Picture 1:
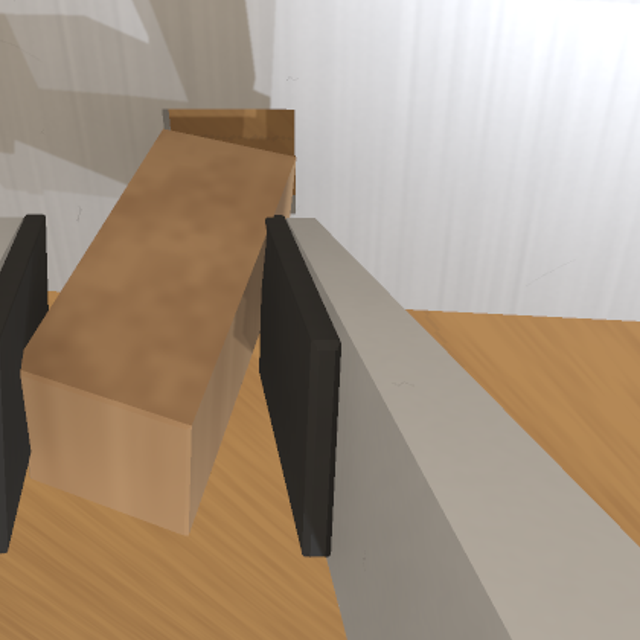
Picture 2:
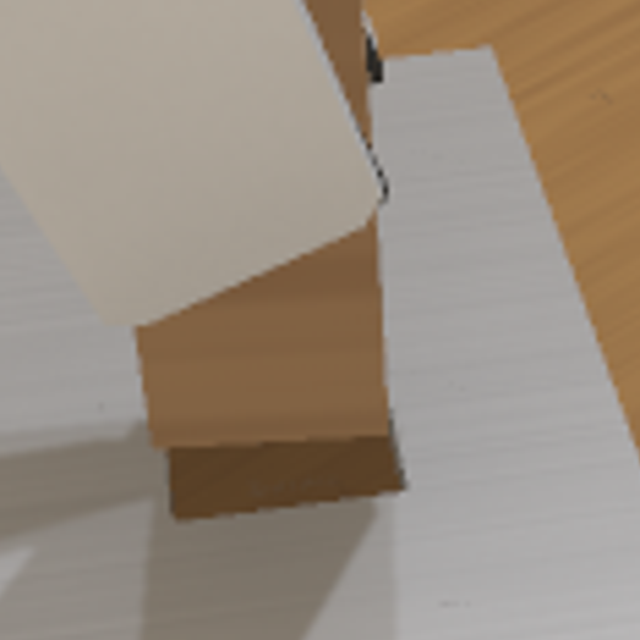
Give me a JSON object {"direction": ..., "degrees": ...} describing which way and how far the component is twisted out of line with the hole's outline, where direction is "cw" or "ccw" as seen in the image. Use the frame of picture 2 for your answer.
{"direction": "cw", "degrees": 6}
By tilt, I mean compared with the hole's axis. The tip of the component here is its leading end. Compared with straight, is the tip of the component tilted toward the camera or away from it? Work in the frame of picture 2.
The tip is tilted 12° away from the camera.
